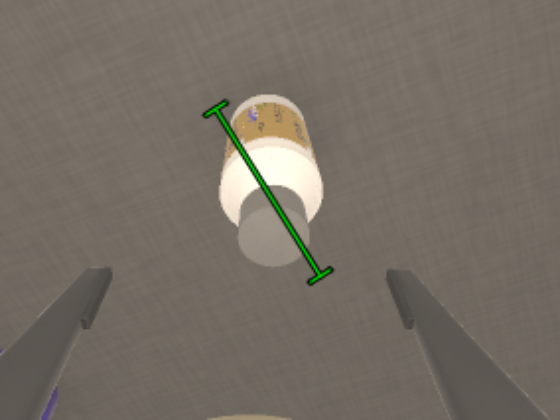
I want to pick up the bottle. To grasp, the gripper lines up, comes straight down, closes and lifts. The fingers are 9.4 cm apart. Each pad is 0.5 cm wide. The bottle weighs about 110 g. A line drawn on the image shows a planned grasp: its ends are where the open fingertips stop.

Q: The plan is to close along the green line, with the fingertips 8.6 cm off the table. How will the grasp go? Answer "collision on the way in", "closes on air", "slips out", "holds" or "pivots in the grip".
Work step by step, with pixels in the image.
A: Open fingertips: [215, 109] and [320, 276]
Way in: clear.
The fingers overlap it by 1.9 cm from their tips.
Width at the pads: 2.8 cm
Once gripped, the pads press on it about 15° from head-on.
Weight: about 110 g
Center of mass: [269, 164], 0.2 cm horizontally from the middle of where it's gripped
The pads can hold that.
Answer: holds
